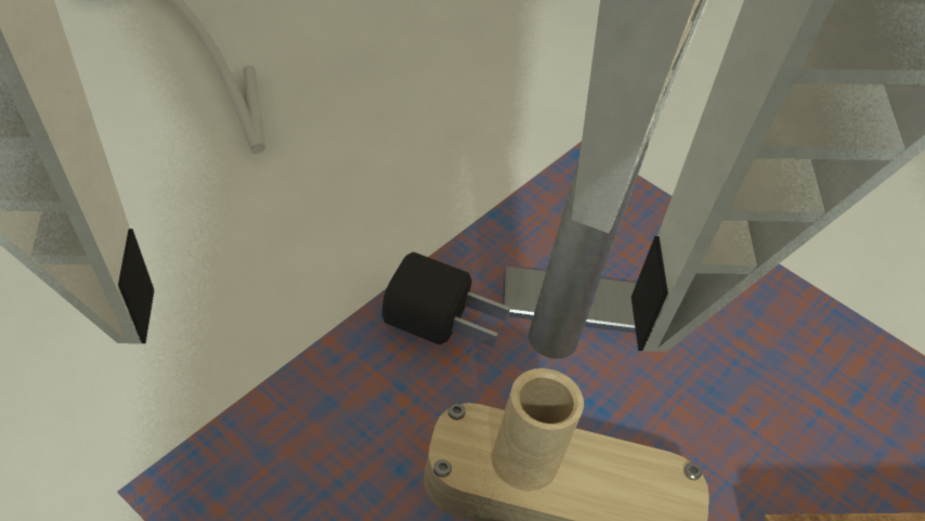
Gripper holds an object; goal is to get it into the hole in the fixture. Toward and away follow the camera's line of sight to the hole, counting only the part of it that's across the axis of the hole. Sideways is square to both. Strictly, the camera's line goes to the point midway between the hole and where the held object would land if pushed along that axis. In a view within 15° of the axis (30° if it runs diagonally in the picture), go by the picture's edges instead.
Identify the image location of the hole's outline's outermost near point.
(539, 419)
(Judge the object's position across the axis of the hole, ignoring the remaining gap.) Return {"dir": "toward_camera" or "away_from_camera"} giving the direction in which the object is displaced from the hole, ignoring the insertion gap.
{"dir": "away_from_camera"}
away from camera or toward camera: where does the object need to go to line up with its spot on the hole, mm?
toward camera, 9.3 mm
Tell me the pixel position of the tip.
(552, 340)
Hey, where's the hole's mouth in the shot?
(547, 398)
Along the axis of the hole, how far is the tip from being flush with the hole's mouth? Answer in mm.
13.5 mm
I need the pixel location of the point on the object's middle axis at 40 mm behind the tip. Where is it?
(583, 242)
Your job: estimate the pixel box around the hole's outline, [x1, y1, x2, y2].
[519, 375, 574, 421]
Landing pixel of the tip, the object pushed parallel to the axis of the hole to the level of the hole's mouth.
(542, 369)
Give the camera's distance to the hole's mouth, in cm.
28.8 cm
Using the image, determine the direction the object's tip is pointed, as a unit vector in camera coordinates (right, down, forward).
[-0.06, 0.63, 0.77]
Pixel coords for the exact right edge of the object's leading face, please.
(572, 347)
